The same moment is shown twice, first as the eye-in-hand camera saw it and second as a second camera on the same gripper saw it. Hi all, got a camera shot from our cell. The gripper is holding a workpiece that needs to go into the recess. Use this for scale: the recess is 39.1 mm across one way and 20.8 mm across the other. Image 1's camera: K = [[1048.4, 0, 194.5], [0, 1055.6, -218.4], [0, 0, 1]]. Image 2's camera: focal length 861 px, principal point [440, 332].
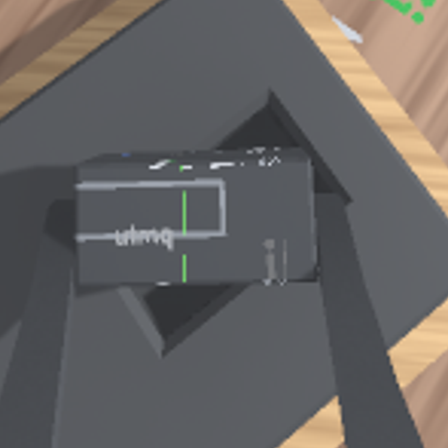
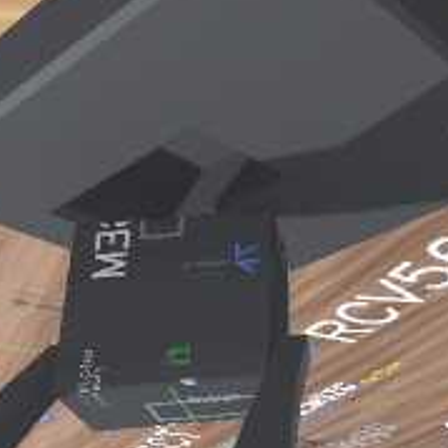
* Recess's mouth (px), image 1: [217, 217]
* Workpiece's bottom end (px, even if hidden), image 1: [203, 200]
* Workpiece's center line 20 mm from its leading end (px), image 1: [198, 212]
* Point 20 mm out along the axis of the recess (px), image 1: [217, 215]
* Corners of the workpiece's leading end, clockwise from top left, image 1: [107, 156], [298, 151], [303, 246], [108, 251]
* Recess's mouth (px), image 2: [172, 199]
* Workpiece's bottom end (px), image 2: [187, 241]
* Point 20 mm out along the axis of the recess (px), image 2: [166, 297]
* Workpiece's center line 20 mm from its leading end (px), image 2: [180, 336]
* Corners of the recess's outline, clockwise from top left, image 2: [62, 213], [195, 135], [287, 184], [155, 249]
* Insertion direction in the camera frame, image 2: [-0.05, -0.93, 0.36]
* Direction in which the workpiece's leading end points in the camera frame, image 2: [-0.08, -0.88, 0.46]
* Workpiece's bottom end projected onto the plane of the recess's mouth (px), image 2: [189, 205]
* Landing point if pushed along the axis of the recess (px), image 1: [204, 202]
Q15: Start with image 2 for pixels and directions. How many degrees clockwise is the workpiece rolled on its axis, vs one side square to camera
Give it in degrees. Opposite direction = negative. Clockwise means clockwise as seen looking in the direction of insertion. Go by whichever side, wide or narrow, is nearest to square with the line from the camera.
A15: -19.0
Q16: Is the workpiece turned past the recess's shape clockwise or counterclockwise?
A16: clockwise
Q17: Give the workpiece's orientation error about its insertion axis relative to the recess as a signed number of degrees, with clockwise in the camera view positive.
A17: 34.8°
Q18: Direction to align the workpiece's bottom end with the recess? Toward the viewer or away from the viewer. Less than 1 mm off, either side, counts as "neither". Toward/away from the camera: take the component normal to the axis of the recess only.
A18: Toward
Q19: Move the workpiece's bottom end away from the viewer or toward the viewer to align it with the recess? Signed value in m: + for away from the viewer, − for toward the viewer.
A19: -0.002
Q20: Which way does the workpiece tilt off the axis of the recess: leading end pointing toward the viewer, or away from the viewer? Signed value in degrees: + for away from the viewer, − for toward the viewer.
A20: 6.8
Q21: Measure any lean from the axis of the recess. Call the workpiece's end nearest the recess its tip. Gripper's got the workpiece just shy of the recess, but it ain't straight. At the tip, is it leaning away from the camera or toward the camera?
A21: Away
